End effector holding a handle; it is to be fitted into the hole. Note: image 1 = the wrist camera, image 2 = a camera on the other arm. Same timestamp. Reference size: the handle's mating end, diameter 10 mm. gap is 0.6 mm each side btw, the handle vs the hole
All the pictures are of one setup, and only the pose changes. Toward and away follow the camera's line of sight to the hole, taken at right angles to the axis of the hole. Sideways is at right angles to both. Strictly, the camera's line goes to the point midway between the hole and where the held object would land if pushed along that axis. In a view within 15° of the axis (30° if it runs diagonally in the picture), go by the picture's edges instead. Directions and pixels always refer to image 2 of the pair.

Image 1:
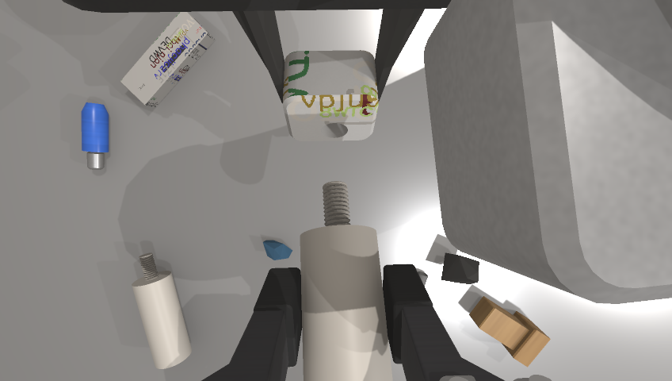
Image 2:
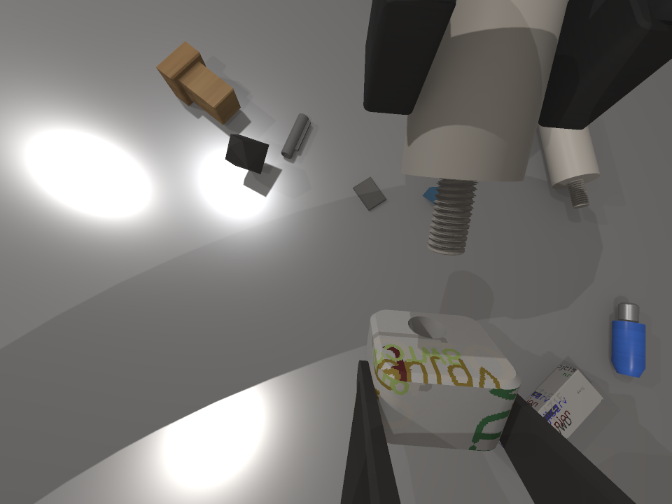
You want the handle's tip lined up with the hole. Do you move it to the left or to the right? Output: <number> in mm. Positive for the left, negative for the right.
0
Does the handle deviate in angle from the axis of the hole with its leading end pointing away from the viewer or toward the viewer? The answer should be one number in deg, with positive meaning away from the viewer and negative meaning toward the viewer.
0
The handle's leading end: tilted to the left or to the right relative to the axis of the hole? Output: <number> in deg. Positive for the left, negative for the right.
-2
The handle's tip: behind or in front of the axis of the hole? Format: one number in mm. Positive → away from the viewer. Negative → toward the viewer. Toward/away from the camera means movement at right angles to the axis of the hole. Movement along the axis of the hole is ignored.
0
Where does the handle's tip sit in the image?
(445, 249)
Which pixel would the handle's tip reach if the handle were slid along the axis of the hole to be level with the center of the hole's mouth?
(428, 326)
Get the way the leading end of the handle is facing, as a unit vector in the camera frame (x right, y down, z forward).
[-0.04, 0.94, 0.33]

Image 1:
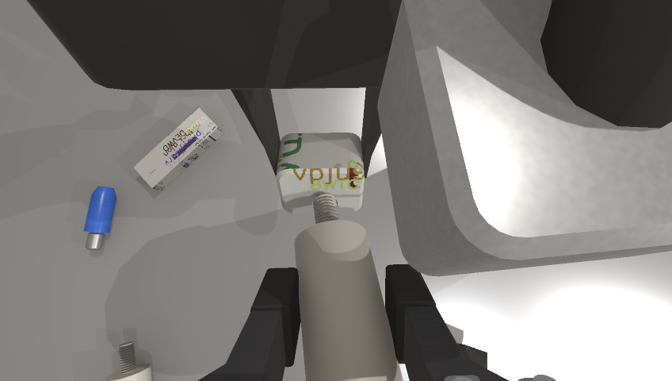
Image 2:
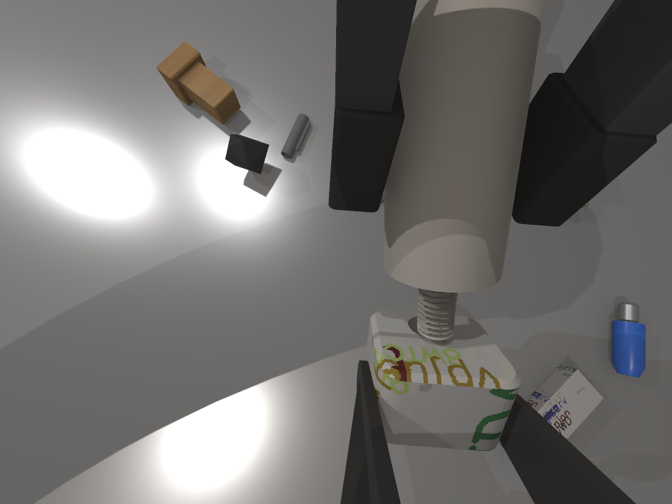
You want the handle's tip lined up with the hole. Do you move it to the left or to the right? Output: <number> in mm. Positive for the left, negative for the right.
2
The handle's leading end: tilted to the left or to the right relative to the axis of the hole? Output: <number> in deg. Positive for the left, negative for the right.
-7
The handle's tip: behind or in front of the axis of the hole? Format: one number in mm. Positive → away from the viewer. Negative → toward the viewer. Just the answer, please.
-5
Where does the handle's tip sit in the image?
(434, 330)
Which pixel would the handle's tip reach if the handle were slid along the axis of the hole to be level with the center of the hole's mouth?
(432, 338)
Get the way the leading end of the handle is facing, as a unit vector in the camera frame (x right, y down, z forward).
[0.06, 0.94, 0.34]
